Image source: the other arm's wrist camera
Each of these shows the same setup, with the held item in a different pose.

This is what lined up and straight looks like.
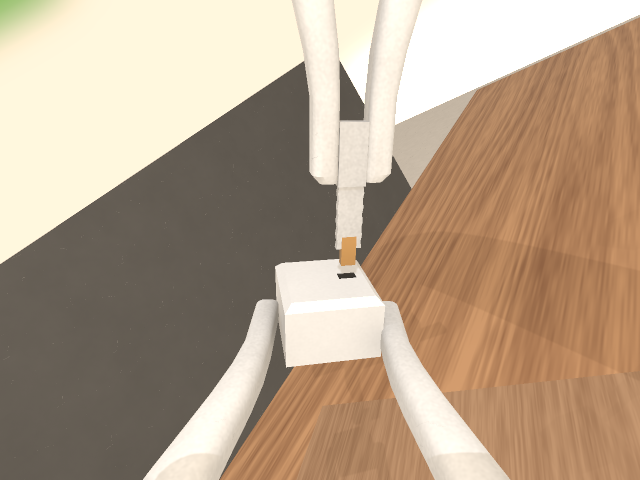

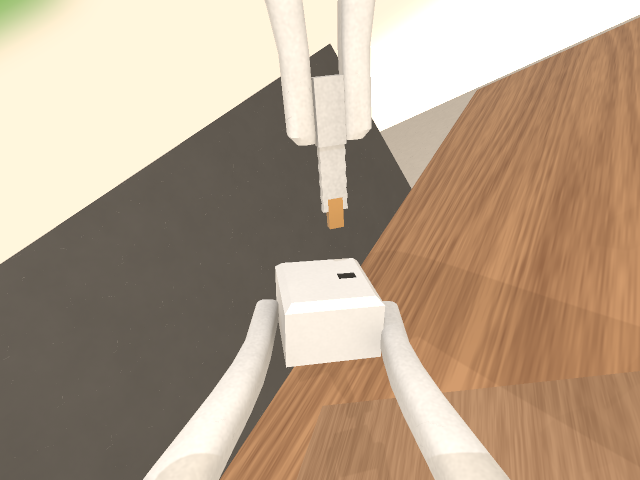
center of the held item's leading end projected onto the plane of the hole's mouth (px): (334,271)

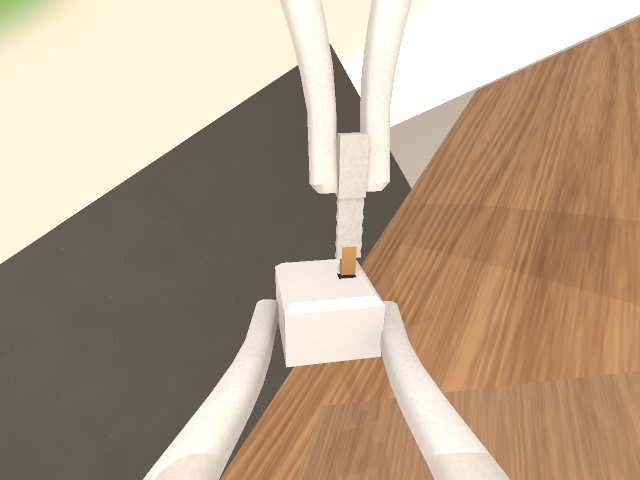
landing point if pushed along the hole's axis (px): (347,275)

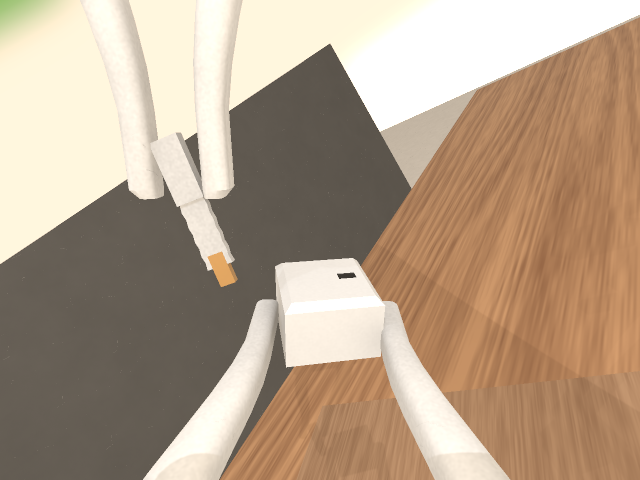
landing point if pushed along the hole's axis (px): (230,294)

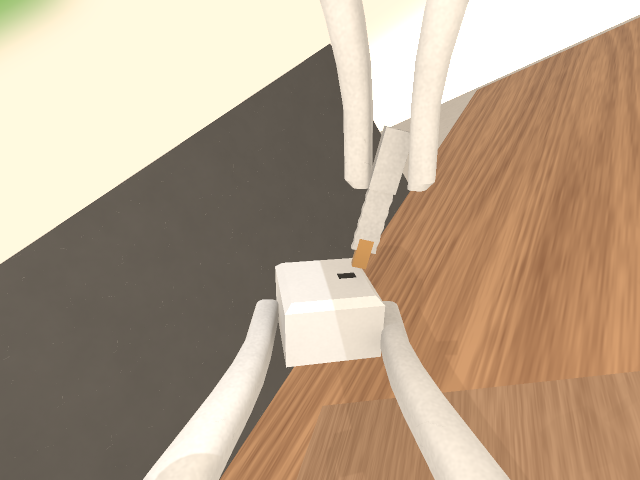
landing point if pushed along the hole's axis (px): (357,274)

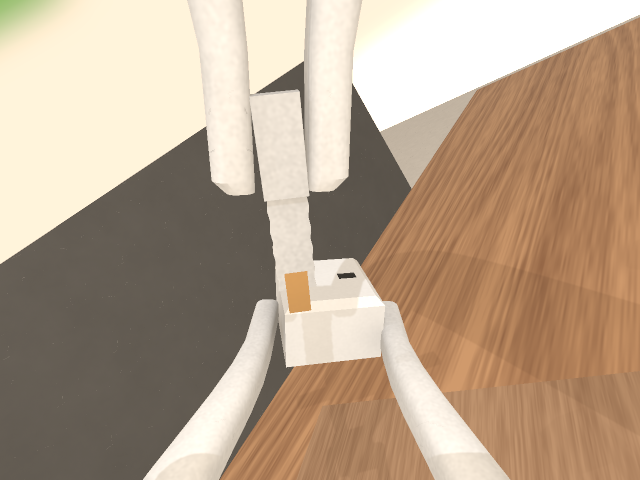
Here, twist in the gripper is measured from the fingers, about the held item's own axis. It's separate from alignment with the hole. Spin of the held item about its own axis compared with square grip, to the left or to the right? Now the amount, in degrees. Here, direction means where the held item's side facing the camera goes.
3° left
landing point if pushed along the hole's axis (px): (300,360)

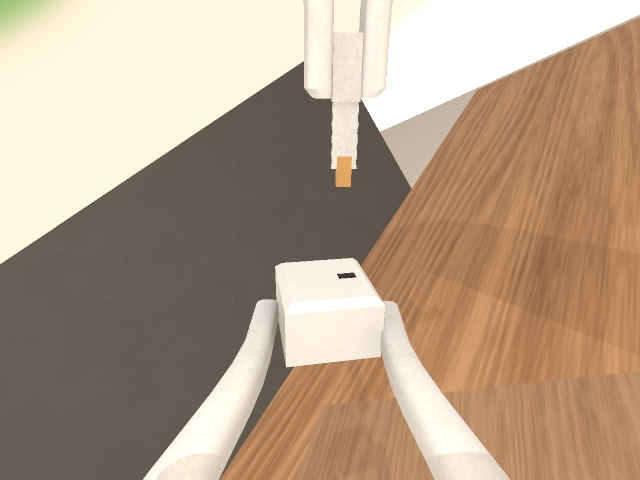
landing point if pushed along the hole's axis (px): (340,260)

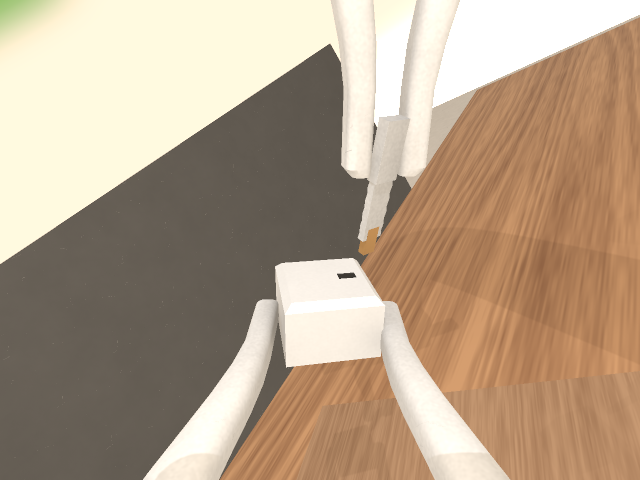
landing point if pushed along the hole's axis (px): (364,269)
